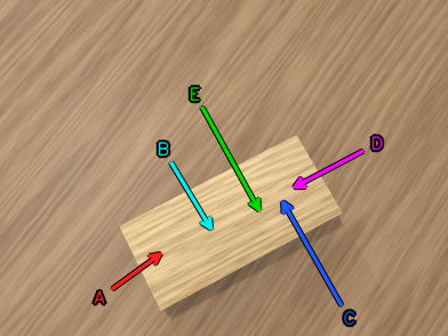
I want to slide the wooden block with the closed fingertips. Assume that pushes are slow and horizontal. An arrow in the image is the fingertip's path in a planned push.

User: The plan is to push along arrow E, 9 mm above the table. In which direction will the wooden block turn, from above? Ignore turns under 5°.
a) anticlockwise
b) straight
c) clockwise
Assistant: c
